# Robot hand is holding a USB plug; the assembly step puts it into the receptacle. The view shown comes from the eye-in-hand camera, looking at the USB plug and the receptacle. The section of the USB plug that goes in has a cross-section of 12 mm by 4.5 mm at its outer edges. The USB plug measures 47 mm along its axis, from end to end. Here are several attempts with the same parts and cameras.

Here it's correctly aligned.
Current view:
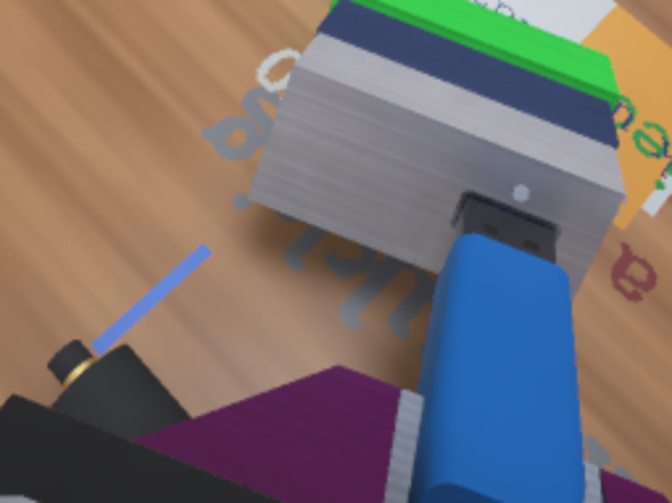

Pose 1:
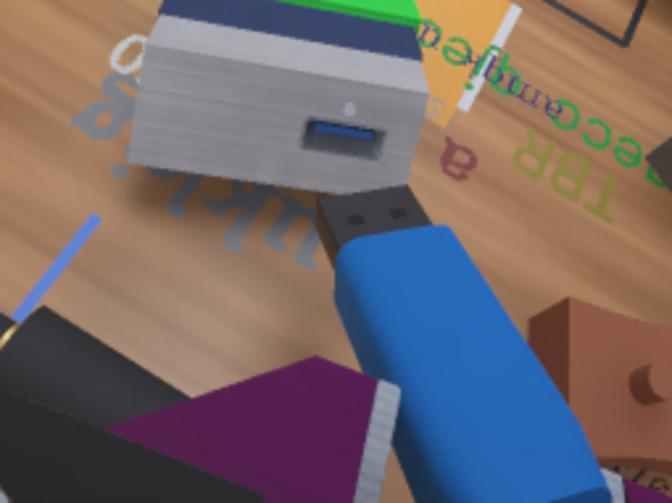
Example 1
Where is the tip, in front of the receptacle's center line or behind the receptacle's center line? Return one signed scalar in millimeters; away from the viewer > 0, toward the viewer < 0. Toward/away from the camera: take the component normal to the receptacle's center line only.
-7
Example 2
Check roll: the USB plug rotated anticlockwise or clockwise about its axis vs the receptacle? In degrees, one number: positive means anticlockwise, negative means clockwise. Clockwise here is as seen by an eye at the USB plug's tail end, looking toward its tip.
10.1
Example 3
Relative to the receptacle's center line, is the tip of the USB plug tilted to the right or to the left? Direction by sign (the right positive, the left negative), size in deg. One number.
-14.1
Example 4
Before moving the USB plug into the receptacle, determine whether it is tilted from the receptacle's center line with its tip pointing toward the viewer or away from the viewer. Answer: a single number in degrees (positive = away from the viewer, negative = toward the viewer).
-4.0
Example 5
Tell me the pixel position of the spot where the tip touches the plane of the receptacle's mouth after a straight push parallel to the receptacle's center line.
(352, 99)

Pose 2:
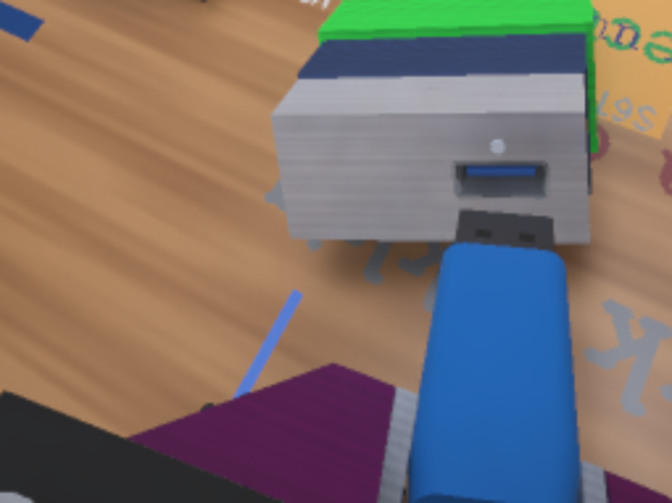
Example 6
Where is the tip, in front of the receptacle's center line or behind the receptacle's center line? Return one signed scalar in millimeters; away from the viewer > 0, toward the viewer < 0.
0
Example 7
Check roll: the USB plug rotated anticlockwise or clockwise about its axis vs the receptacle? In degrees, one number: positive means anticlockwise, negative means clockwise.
-6.9
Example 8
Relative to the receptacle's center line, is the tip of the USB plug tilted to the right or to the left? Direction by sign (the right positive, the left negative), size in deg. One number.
-2.5
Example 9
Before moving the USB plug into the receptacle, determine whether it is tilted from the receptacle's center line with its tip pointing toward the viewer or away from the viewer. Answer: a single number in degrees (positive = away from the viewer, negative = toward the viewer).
2.8
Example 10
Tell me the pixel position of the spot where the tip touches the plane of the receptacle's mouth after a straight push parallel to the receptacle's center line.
(511, 183)

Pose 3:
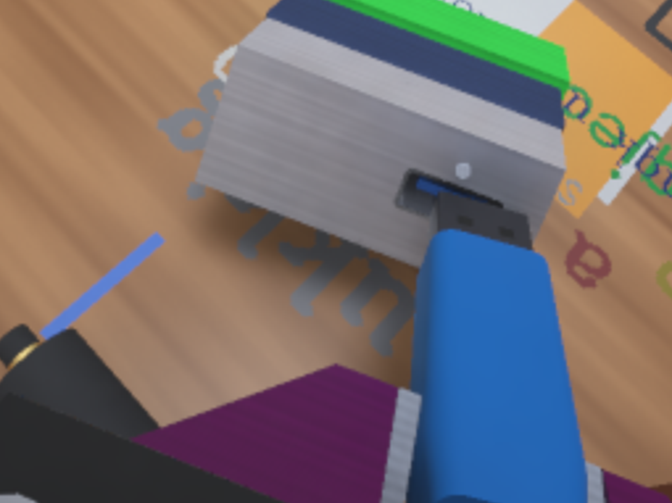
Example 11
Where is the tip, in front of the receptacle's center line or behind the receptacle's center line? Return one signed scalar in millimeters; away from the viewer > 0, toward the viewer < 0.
0
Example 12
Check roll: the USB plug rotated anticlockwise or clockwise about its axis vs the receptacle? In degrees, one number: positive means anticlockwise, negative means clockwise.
2.9
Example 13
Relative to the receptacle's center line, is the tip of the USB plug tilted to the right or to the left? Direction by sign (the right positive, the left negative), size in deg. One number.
-5.0
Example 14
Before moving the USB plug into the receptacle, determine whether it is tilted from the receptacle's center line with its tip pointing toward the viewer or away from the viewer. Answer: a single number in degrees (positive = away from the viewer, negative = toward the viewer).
-3.5
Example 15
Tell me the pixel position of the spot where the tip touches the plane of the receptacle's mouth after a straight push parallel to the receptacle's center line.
(478, 212)

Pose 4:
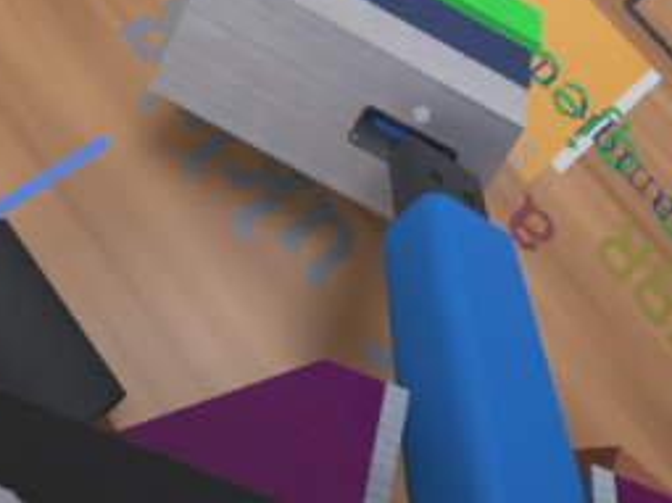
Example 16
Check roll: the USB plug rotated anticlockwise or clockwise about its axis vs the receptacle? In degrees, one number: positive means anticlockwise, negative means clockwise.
-14.7
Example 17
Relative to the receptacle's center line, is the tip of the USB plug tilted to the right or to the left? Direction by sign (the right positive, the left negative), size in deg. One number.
-16.7
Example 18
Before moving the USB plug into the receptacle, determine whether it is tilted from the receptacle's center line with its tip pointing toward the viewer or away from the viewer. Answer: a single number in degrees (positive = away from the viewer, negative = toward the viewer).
-11.3
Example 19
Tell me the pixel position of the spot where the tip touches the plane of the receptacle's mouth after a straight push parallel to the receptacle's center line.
(436, 155)

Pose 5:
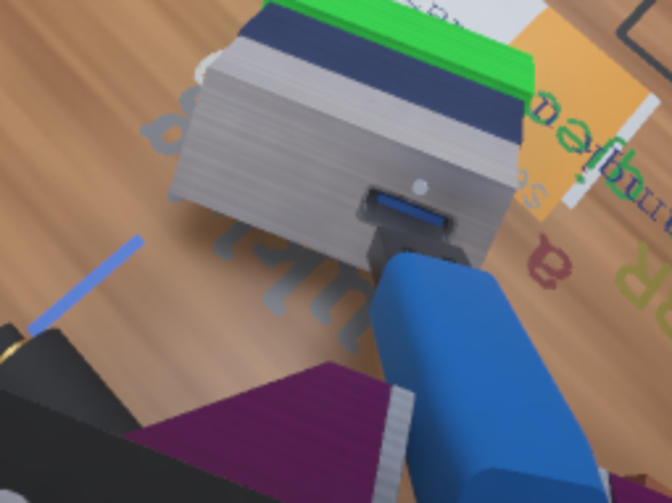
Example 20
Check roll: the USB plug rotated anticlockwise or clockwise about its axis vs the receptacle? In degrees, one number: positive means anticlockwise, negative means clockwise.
0.0
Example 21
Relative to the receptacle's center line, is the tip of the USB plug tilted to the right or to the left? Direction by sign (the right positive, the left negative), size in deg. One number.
-16.2
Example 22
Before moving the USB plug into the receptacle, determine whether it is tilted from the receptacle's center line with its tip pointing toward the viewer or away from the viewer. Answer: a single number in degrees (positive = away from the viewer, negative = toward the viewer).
10.4
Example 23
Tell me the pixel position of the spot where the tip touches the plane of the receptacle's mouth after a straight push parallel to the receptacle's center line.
(421, 221)

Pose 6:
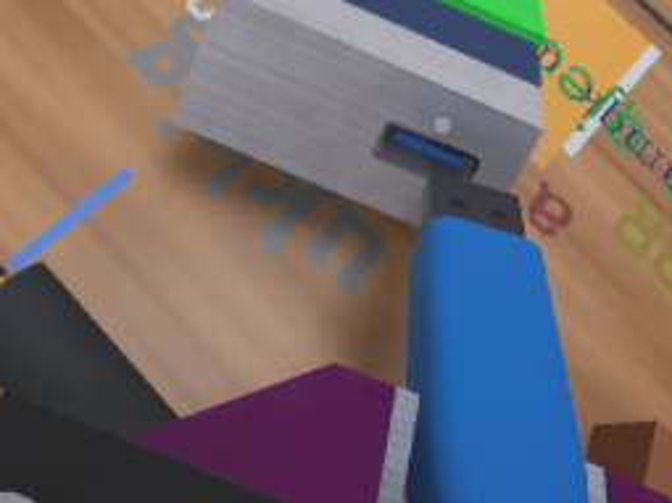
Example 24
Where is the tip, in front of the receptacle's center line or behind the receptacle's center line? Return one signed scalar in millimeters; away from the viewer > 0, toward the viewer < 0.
2
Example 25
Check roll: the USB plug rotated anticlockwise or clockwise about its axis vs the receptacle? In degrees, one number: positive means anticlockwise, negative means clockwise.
4.0
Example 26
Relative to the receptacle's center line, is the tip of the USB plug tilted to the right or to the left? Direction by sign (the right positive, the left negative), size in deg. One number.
-4.4
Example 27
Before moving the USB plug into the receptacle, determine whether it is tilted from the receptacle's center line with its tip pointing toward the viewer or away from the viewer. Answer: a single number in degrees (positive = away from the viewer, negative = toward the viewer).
-4.0
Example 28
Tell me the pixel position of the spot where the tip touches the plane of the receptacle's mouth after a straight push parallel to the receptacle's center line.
(469, 178)

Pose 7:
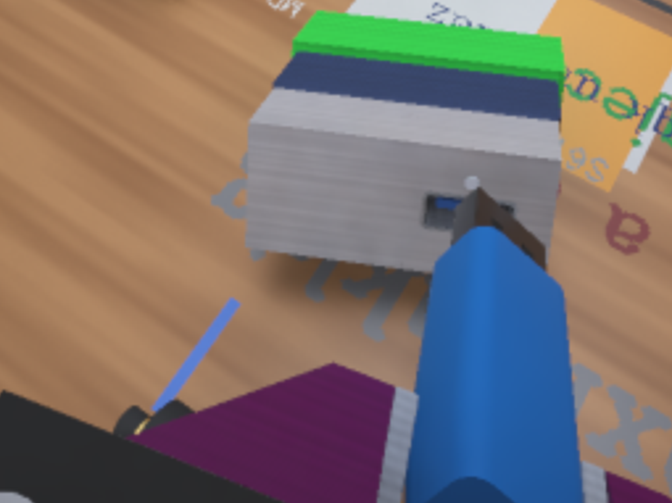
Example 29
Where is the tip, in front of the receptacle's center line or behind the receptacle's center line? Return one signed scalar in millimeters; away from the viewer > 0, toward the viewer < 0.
-5
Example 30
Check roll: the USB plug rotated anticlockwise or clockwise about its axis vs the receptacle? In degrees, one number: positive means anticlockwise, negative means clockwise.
-38.1
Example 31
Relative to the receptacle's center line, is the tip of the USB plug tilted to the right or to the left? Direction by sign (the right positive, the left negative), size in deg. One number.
-0.5
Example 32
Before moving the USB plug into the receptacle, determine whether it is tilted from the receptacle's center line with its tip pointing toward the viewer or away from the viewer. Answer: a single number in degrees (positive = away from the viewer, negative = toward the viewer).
-0.1
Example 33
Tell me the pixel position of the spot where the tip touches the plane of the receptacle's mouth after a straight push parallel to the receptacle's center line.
(502, 185)
